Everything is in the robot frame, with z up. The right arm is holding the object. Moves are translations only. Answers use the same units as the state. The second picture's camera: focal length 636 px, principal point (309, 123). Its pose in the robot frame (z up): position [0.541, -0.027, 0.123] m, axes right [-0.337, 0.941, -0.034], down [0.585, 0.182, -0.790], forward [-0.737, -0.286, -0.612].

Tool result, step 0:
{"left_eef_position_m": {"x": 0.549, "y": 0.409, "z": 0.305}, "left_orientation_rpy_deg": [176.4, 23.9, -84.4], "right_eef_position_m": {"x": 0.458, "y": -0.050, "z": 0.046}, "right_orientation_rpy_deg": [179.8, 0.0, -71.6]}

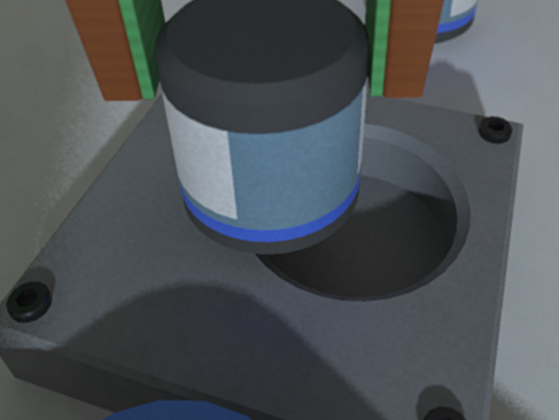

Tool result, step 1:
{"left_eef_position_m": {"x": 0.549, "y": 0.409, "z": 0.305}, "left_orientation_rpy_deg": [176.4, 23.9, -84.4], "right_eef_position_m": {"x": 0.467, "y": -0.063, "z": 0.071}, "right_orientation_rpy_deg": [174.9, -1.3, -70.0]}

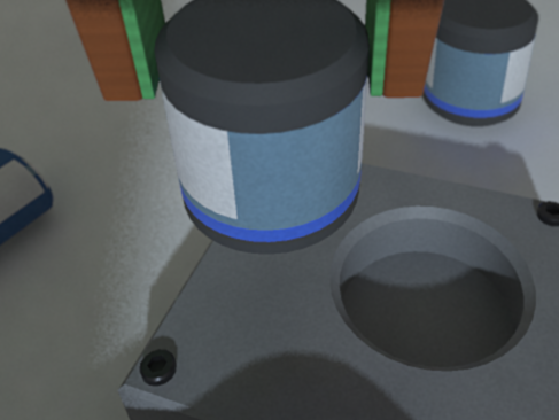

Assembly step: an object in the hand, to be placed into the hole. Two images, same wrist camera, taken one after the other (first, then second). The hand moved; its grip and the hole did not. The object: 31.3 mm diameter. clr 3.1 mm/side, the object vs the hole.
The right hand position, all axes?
{"x": 0.467, "y": -0.063, "z": 0.071}
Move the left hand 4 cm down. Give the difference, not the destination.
{"x": 0.000, "y": 0.000, "z": -0.040}
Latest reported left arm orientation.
[176.4, 23.9, -84.4]
